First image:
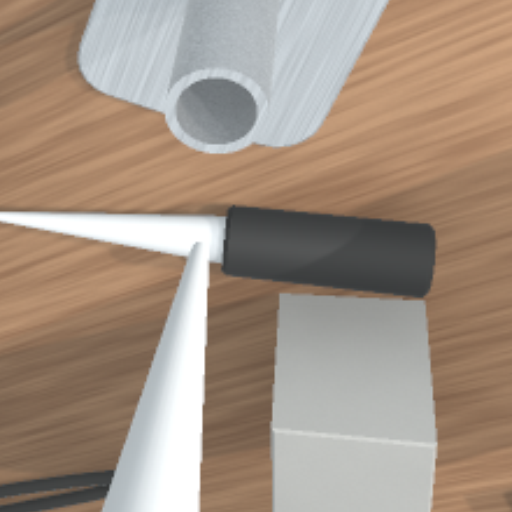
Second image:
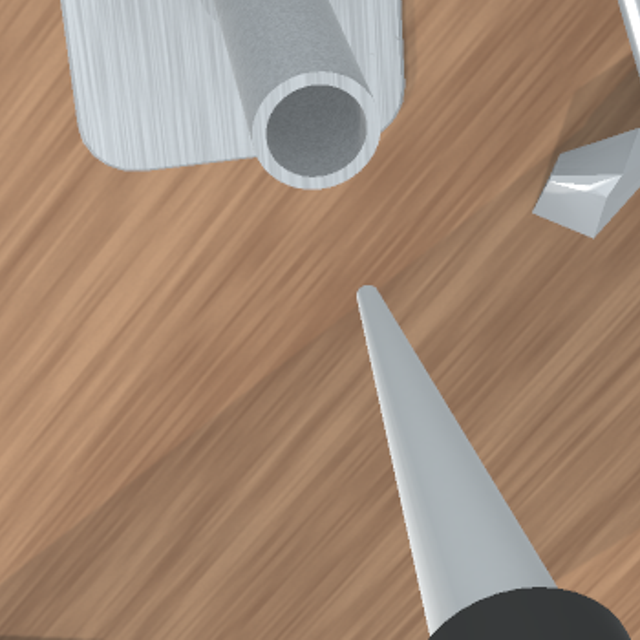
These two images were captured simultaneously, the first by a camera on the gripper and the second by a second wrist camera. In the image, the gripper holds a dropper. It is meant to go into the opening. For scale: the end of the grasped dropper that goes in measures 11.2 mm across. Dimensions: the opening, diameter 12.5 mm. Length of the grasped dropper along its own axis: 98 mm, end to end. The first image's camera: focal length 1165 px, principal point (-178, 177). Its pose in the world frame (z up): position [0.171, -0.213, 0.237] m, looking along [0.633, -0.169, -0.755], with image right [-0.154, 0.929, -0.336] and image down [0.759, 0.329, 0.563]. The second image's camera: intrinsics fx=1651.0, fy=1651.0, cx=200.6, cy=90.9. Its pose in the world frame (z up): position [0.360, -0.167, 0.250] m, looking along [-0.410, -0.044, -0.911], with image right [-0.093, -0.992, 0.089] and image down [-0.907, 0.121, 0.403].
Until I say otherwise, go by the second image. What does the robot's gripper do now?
Shift the dropper 1 mm to the right and 1 mm toward the viewer. Then guide it straight in.
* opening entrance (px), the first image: (215, 111)
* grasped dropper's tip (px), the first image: (200, 248)
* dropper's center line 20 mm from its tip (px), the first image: (181, 350)
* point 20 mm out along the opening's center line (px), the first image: (204, 182)
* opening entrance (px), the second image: (316, 131)
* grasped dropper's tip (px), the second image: (367, 294)
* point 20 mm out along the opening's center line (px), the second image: (344, 208)
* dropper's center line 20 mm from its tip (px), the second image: (410, 402)
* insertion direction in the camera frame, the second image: [-0.09, -0.40, 0.91]
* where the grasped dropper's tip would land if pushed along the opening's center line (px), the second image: (312, 139)
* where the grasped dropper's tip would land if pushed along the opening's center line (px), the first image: (221, 107)
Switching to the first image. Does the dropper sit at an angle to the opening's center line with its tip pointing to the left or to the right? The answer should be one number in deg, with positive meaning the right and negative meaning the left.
+1
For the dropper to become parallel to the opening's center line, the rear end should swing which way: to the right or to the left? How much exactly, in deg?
1 degree right
